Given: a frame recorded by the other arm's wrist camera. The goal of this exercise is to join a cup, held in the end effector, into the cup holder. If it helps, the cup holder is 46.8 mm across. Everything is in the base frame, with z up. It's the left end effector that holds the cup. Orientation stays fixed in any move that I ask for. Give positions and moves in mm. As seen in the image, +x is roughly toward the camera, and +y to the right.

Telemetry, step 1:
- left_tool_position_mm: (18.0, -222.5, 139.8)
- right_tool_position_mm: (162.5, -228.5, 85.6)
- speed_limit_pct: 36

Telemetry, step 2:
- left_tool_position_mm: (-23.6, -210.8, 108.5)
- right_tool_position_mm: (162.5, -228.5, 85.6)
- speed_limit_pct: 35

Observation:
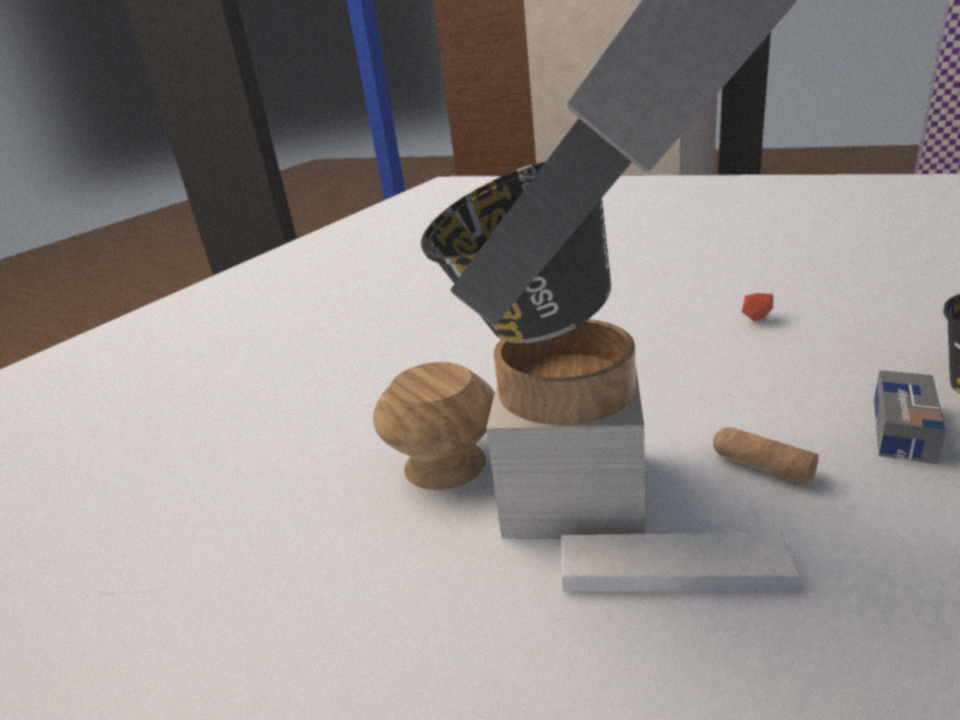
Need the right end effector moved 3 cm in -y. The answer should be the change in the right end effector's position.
(0.0, -30.0, 0.0)
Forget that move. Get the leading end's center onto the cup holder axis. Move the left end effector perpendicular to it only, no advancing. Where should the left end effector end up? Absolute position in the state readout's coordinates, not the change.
(-35.3, -205.5, 108.5)
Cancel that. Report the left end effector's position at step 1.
(18.0, -222.5, 139.8)
